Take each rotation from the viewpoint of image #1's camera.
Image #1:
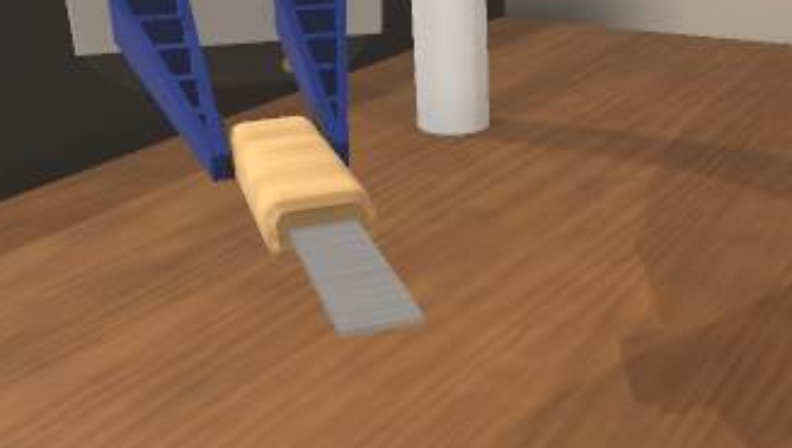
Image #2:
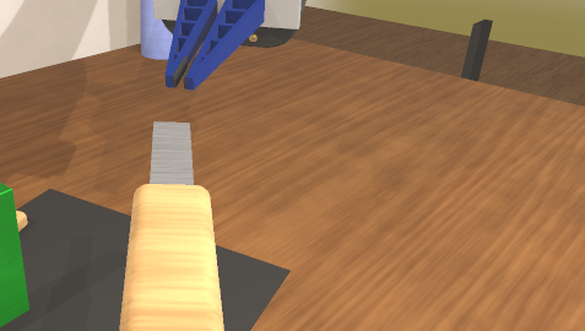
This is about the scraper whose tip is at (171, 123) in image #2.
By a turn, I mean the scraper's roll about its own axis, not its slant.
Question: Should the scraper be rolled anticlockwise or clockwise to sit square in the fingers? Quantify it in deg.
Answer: 2 degrees clockwise

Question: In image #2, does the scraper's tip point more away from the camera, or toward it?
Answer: away
